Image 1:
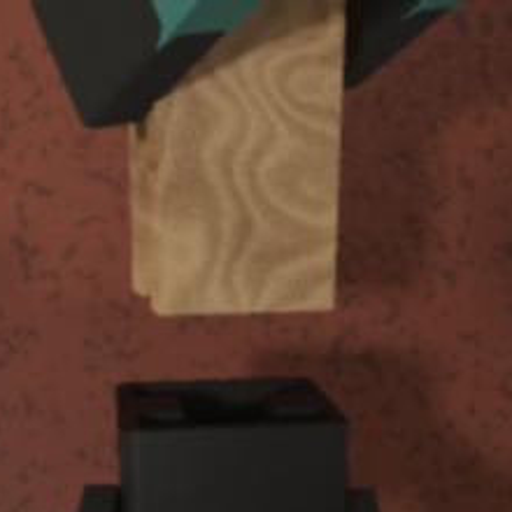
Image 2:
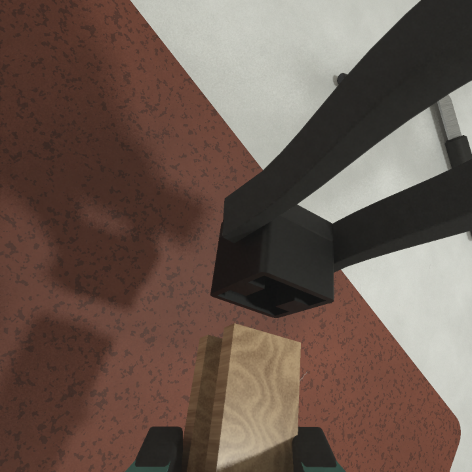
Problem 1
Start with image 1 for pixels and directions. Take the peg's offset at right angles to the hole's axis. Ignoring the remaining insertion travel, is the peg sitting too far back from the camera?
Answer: Yes.
